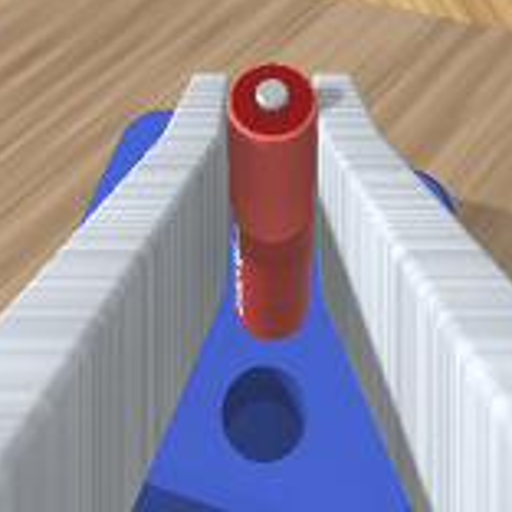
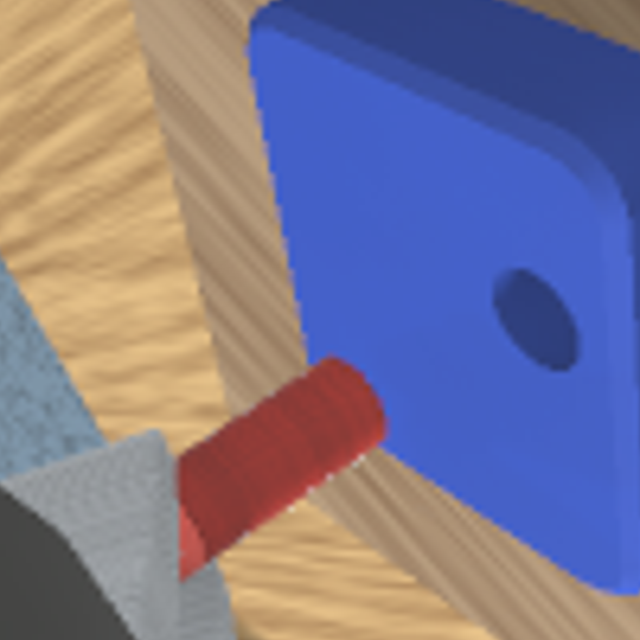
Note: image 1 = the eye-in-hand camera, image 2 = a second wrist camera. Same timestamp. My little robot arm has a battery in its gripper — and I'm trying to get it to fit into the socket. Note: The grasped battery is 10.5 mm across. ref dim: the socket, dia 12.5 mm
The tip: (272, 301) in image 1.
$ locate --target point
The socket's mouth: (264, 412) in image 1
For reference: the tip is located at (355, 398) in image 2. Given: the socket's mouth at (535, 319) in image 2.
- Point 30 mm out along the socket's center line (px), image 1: (263, 303)
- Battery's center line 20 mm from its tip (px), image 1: (272, 218)
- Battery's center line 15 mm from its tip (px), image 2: (241, 475)
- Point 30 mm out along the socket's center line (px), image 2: (315, 471)
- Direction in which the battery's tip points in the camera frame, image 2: [0.80, -0.51, 0.33]
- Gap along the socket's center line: 20 mm
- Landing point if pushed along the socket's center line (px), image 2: (498, 301)
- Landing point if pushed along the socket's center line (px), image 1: (272, 371)

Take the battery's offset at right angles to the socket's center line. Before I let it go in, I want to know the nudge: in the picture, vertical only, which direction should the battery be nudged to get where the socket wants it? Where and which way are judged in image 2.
Down

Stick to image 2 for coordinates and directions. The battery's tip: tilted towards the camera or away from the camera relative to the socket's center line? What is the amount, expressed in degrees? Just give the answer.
0°

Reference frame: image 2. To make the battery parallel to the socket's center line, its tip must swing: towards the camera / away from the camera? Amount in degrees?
0°

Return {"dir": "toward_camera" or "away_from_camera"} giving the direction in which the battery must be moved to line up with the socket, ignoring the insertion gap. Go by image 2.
{"dir": "toward_camera"}

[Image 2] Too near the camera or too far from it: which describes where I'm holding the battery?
Too far from it.
